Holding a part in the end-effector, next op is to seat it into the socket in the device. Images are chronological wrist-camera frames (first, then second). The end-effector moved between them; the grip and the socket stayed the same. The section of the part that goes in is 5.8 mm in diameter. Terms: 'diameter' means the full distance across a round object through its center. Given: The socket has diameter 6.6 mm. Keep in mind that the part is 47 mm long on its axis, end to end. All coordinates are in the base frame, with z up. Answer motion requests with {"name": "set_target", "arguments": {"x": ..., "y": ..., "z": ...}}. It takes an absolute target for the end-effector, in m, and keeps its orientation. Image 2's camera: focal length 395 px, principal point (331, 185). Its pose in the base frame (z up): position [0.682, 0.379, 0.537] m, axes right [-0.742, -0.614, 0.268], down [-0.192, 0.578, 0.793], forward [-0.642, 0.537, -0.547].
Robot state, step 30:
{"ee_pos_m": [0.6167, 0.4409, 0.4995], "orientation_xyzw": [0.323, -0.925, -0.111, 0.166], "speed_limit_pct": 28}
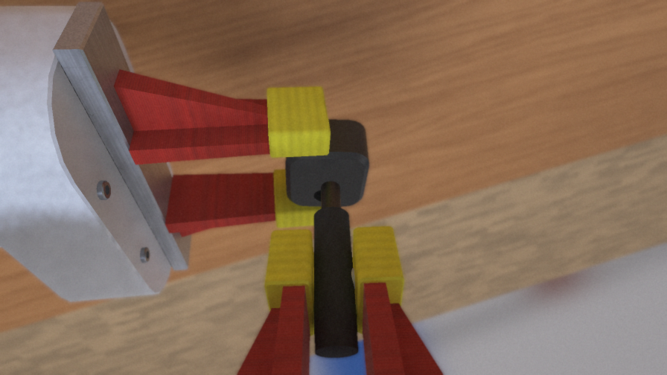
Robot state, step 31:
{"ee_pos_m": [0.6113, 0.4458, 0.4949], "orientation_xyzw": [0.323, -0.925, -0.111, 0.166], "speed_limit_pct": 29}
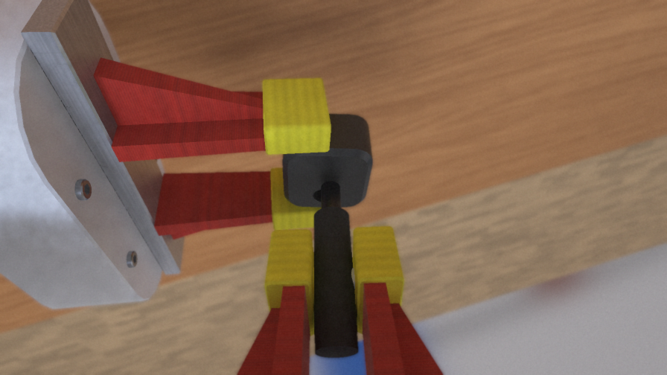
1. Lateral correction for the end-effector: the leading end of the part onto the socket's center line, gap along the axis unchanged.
{"name": "set_target", "arguments": {"x": 0.6089, "y": 0.4521, "z": 0.4948}}

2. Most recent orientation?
[0.323, -0.925, -0.111, 0.166]
